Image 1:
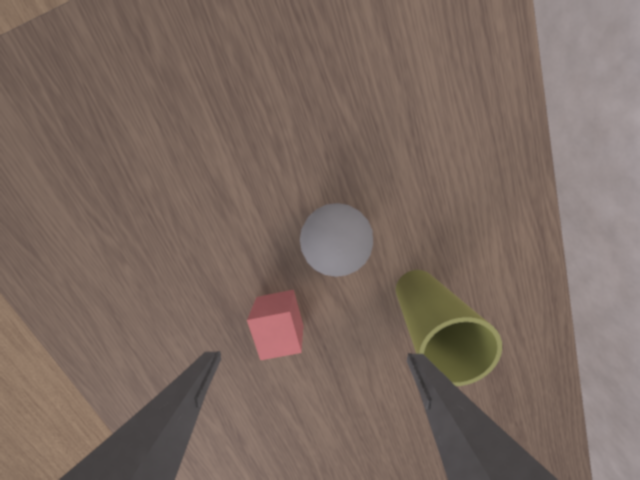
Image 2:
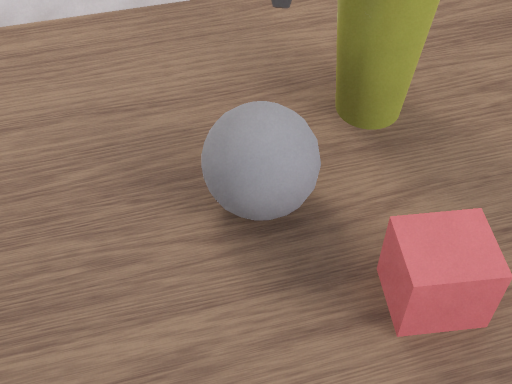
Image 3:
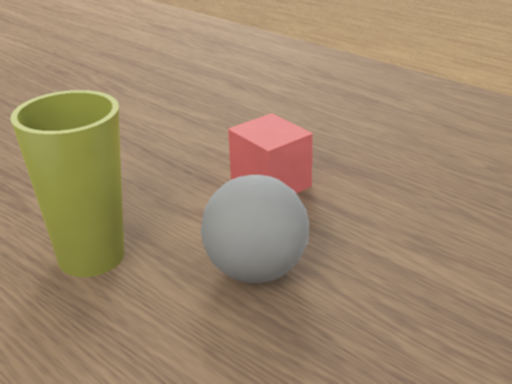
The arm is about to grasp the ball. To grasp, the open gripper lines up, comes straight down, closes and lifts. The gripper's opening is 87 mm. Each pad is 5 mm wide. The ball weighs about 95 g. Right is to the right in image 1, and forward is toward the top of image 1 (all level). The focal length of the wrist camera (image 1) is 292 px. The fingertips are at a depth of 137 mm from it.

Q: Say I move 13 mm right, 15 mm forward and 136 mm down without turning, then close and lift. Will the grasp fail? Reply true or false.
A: false

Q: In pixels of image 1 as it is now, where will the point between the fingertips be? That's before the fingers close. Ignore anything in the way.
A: (329, 238)

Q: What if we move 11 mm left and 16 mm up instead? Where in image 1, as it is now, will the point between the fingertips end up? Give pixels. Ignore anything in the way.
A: (286, 382)

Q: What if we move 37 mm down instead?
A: (315, 312)
